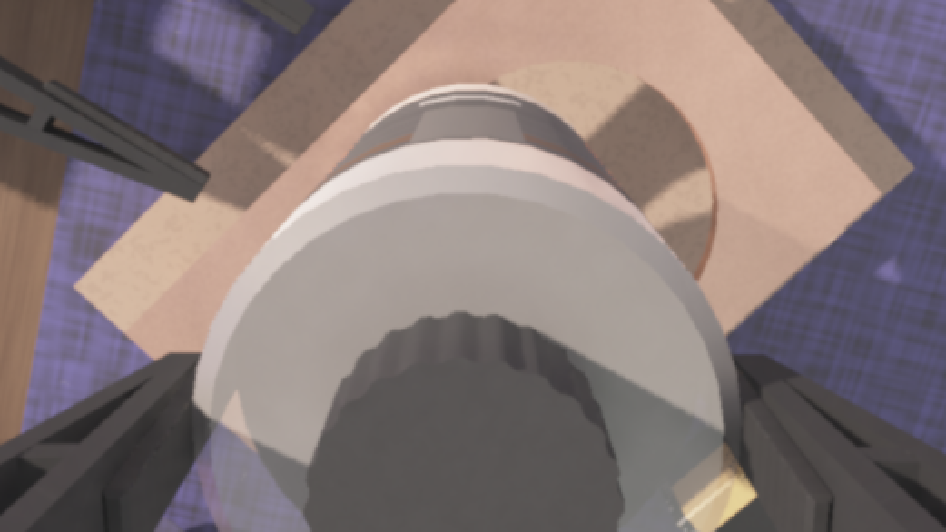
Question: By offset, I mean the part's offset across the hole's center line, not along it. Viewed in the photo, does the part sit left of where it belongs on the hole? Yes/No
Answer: Yes

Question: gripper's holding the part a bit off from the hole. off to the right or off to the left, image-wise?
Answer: to the left

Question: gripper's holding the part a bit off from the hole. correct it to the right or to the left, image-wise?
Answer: to the right

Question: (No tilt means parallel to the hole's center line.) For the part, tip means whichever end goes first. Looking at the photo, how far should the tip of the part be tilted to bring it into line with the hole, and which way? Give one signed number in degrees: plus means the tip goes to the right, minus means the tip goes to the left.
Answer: -2°

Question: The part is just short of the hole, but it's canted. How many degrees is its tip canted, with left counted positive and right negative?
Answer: -2°

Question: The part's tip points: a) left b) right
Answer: b
